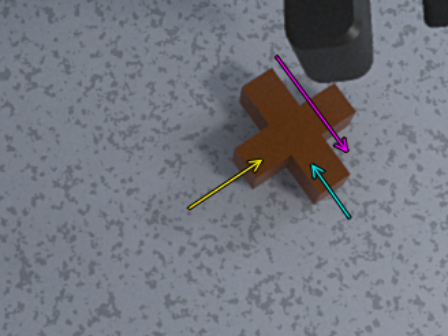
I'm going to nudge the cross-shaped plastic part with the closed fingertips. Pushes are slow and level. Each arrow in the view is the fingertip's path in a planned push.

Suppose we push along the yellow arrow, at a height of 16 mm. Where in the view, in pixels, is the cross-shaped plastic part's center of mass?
(293, 136)

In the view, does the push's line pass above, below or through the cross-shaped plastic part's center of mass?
Through it

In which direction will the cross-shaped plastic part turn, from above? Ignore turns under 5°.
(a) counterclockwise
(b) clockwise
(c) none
c
